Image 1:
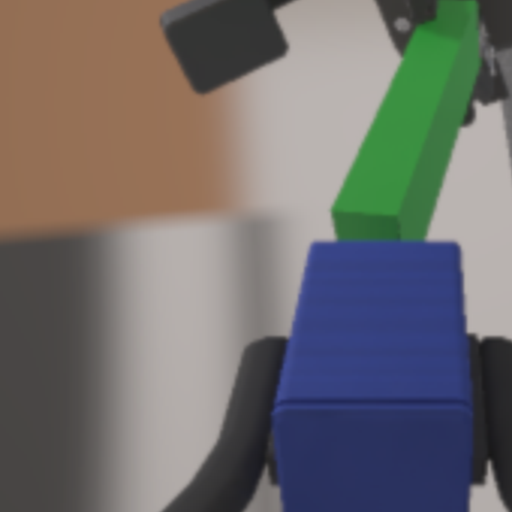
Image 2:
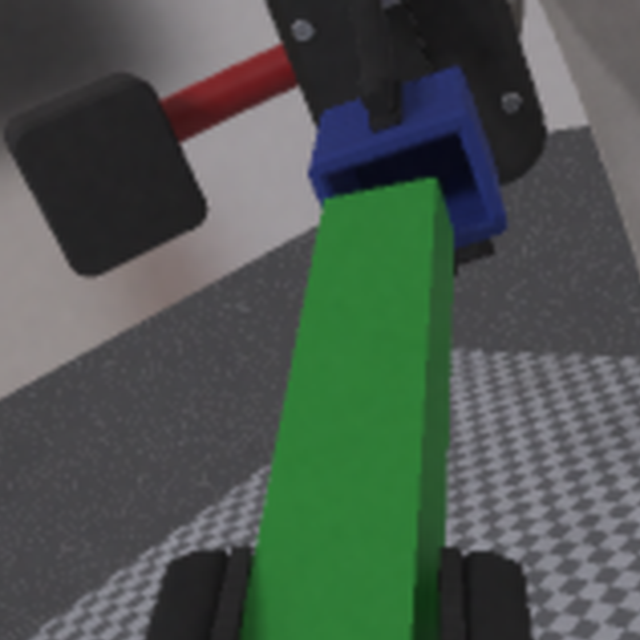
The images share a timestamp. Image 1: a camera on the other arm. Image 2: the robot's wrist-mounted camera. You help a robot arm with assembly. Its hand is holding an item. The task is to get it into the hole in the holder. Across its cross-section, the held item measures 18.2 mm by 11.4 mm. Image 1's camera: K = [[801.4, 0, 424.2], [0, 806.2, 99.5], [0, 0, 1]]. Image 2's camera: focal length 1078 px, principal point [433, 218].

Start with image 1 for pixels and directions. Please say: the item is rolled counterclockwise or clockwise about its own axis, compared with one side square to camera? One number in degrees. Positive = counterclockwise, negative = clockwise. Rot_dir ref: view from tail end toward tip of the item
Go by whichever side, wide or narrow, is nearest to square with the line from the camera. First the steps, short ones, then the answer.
Across its tip, its midline runs from [337, 252] to [402, 257]
Square to the camera, that would run from [338, 242] to [401, 267]
So it's rolled about 22° clockwise
Answer: -22
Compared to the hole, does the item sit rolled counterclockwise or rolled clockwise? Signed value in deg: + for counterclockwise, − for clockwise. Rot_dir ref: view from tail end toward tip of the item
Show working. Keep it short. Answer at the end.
Across its tip, its midline runs from [337, 252] to [402, 257]
Matched to the hole, that would run from [337, 250] to [402, 259]
So it's rolled about 4° clockwise
Answer: -4
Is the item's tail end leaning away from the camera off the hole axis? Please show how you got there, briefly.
Tip at [370, 254]
50 mm back along its center line: [431, 96]
If it were straight, that would be at [383, 119]
The difference has a component of 30.6 px towards the camera
At about 4.06 px/mm, that's 30.6 / 4.06 = 7.5 mm
Its tail end leans asin(7.5 / 50) = 9° that way, so its tip points away from the camera
Answer: No
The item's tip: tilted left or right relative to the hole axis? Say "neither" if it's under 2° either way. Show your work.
Tip at [370, 254]
50 mm back along its center line: [431, 96]
If it were straight, that would be at [383, 119]
The difference has a component of 45.0 px right
At about 4.5 px/mm, that's 45.0 / 4.5 = 10.0 mm
Its tail end leans asin(10.0 / 50) = 12° that way, so its tip points left
Answer: Left
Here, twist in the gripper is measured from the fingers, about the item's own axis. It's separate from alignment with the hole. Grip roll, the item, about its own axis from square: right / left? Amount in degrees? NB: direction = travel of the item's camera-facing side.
Right, 16°
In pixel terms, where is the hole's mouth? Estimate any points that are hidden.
[386, 318]
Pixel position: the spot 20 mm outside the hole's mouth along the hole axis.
[391, 242]
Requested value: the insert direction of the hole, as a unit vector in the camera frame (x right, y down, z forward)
[0.00, 0.43, -0.90]
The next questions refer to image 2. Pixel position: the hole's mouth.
[409, 200]
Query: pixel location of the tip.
[389, 216]
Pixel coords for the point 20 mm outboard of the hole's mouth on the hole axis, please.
[409, 248]
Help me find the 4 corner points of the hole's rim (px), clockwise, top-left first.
[326, 178], [459, 133], [490, 221], [361, 263]
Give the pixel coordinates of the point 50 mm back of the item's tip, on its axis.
[362, 464]
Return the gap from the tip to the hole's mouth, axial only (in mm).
13.5 mm
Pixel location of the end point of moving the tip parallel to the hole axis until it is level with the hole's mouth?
[391, 186]
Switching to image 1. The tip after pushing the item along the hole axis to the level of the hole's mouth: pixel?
[364, 308]
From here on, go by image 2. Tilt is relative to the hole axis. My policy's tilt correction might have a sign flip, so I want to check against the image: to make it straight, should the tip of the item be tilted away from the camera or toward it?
The tip should be tilted away from the camera.
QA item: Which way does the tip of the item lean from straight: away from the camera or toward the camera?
The tip leans 14° toward the camera.
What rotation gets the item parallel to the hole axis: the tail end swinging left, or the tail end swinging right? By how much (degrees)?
Right, 3°
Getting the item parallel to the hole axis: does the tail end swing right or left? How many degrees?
Right, 3°
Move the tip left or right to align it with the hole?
Right
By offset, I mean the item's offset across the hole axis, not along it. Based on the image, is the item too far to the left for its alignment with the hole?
Yes
